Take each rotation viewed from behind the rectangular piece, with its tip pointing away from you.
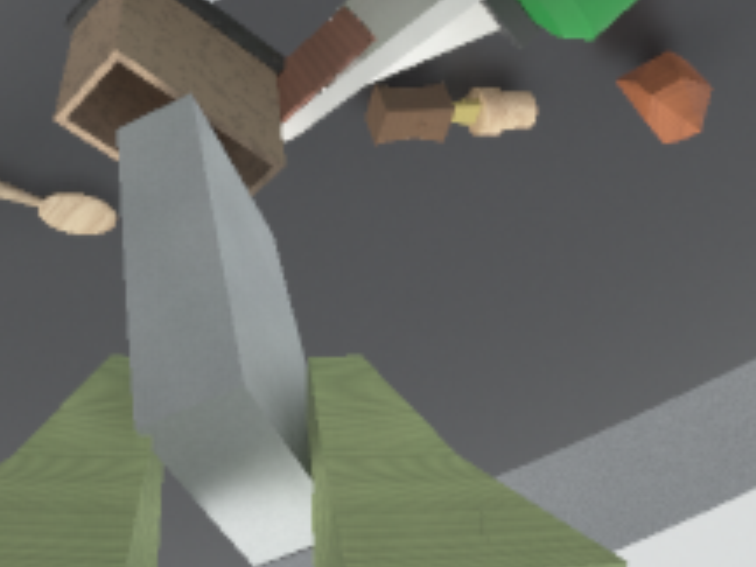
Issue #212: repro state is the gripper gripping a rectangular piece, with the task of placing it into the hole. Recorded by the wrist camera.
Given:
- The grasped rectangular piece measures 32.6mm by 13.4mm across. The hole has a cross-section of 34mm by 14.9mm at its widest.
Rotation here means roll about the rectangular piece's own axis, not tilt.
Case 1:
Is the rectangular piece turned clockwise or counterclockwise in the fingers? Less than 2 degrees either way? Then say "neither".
counterclockwise
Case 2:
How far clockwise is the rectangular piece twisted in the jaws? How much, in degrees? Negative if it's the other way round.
-25
